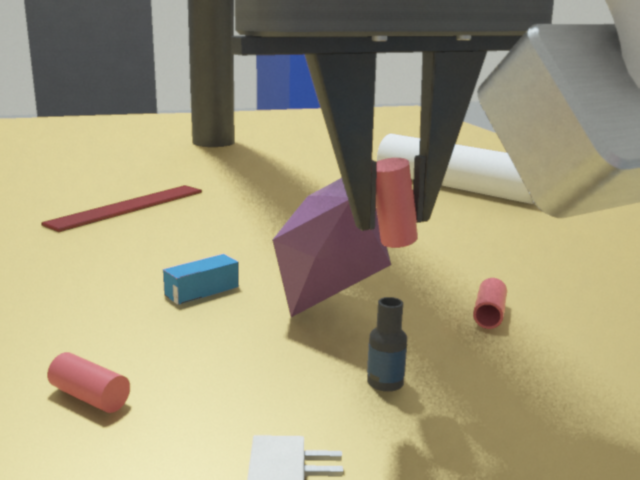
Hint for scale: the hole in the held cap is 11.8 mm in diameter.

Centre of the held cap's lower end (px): (399, 239)
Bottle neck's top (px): (390, 301)
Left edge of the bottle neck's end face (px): (378, 300)
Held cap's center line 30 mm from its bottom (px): (390, 168)
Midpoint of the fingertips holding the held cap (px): (393, 225)
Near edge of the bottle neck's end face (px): (390, 307)
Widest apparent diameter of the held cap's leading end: 37 px
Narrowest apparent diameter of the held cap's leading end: 16 px
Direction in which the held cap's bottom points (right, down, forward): [0.17, 0.89, 0.42]
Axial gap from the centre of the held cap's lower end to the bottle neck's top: 0.0255 m
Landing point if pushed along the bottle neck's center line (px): (395, 299)
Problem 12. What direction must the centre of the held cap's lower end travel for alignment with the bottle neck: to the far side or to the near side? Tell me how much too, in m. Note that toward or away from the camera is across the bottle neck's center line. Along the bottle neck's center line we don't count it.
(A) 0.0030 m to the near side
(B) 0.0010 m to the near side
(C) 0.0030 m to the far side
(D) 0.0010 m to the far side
A
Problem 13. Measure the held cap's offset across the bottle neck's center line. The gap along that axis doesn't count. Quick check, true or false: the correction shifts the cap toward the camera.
True
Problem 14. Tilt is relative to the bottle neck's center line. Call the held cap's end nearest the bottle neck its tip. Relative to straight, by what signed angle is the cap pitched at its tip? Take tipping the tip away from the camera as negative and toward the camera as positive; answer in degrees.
-7°
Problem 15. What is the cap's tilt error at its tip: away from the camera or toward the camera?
The tip is off by 7° away from the camera.
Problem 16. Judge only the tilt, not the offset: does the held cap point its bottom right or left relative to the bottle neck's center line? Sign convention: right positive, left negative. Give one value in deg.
+10
